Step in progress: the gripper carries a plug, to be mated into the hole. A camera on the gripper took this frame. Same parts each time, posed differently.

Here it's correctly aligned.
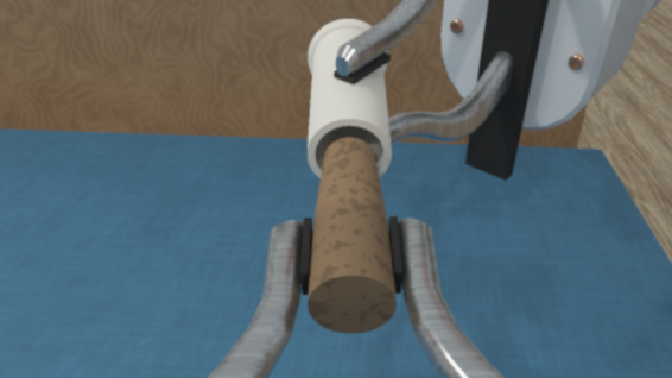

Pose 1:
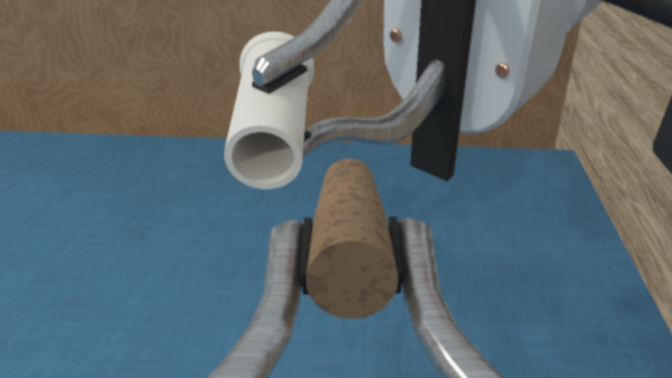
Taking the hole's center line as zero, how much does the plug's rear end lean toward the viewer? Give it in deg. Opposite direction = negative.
15

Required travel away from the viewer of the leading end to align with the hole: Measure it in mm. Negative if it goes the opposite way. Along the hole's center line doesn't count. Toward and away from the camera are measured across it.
4.0

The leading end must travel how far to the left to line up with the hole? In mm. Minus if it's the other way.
19.7

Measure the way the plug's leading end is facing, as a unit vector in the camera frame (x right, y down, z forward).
[0.00, -0.48, 0.88]

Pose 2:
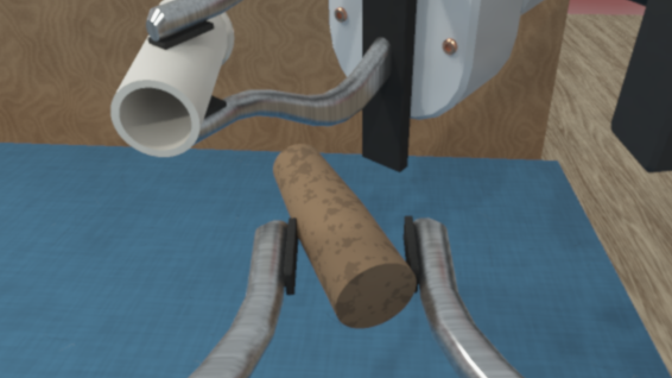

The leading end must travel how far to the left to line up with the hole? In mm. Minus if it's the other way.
30.7

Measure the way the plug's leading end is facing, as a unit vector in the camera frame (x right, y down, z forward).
[-0.37, -0.62, 0.69]
